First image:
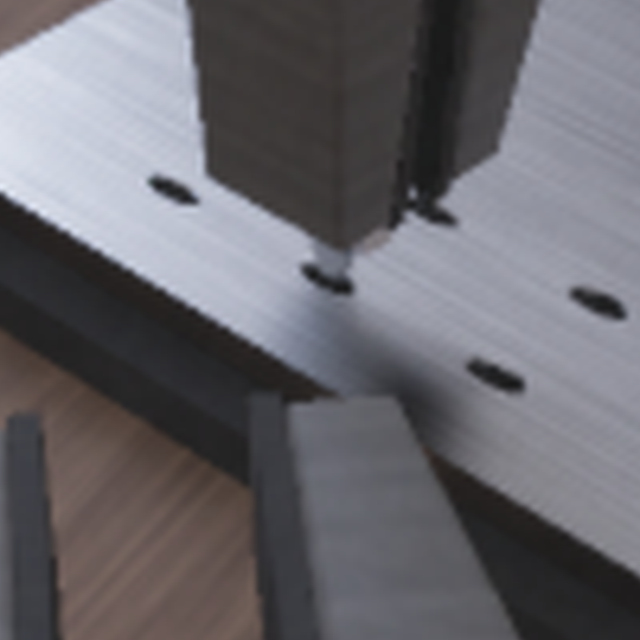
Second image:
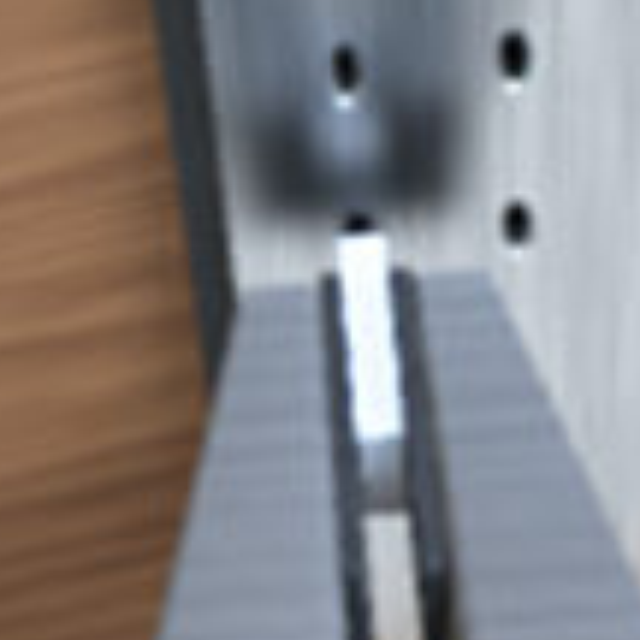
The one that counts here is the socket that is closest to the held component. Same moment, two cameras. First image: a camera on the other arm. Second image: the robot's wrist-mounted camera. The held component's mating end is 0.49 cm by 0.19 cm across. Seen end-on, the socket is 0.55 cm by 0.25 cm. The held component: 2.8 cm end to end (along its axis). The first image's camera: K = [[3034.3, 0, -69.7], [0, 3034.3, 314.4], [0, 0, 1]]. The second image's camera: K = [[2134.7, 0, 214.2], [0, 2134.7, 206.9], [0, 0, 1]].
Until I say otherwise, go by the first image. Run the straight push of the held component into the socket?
Yes. It's lined up and straight, so push it straight in.
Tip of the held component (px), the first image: (329, 272)
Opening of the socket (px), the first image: (328, 278)
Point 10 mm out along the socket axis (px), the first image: (338, 182)
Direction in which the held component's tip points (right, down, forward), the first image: [0.00, 0.79, 0.62]
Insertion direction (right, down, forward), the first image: [0.00, 0.79, 0.62]
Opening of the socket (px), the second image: (358, 240)
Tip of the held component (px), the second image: (360, 243)
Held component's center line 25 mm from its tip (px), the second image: (380, 446)
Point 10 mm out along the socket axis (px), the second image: (366, 315)
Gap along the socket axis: 1 mm
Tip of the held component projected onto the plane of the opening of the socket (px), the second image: (360, 239)
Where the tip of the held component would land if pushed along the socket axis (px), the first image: (329, 277)
